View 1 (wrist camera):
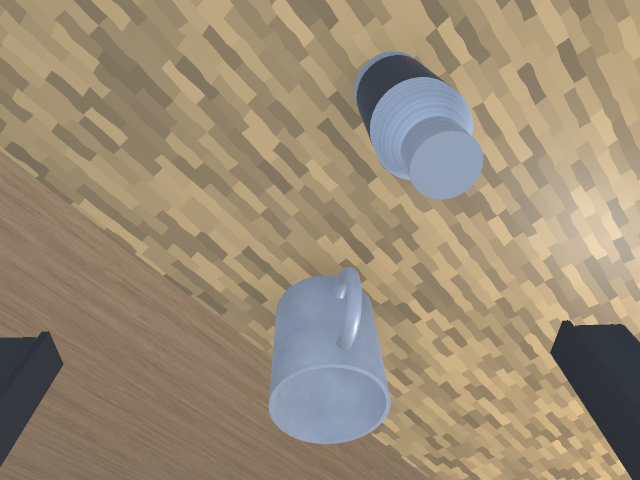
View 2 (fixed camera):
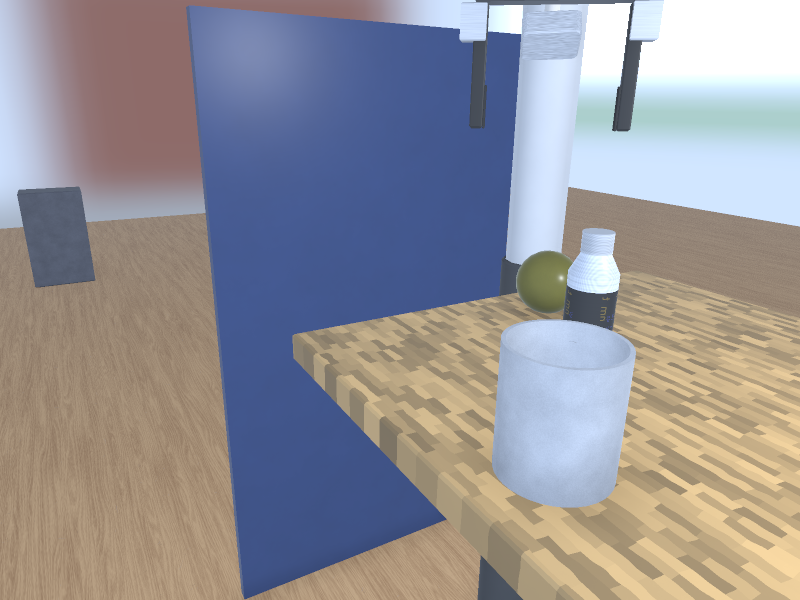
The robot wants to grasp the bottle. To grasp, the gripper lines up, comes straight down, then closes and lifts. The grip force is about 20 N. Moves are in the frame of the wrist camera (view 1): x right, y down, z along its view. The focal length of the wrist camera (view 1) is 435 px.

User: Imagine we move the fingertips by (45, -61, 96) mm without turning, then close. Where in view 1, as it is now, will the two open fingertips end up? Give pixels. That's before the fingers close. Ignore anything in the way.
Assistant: (295, 150) and (539, 147)

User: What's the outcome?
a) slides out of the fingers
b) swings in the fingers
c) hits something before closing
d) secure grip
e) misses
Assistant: d
